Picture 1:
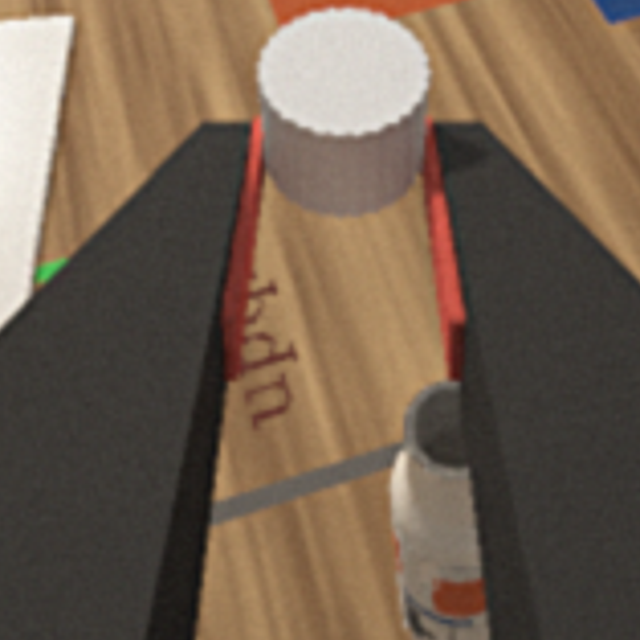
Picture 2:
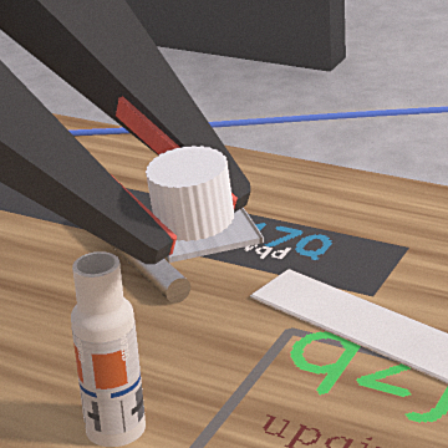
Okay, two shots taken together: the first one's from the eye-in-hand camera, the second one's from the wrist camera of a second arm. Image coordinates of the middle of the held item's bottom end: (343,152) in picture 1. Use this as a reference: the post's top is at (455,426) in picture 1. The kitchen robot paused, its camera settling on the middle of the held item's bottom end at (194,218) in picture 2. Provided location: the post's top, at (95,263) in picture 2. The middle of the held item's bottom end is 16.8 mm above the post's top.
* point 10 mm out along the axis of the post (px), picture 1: (454,379)
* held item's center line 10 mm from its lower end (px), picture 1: (343,94)
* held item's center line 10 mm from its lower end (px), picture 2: (188,181)
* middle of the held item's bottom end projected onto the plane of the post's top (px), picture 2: (199,280)
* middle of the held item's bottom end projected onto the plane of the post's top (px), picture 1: (353,238)

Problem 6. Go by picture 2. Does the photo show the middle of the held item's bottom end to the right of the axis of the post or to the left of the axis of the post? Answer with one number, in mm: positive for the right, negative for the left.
+24.5

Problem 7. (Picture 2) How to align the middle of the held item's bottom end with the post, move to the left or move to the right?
left

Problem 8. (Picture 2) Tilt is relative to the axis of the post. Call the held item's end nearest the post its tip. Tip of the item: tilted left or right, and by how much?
Right by 3.7°

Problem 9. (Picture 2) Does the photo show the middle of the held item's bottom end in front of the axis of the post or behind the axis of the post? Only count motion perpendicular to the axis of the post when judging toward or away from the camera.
in front

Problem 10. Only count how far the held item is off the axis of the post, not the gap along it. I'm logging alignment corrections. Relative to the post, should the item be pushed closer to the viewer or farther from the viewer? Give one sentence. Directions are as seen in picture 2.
It should be pushed farther from the viewer.

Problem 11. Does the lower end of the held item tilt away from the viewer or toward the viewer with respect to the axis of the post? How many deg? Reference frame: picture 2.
away, 2.0°

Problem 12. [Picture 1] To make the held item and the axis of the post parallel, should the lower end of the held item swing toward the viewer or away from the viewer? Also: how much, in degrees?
toward, 0.9°

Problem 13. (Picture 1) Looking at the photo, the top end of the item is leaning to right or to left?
right

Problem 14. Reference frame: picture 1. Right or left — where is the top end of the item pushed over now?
It is pushed over to the right.
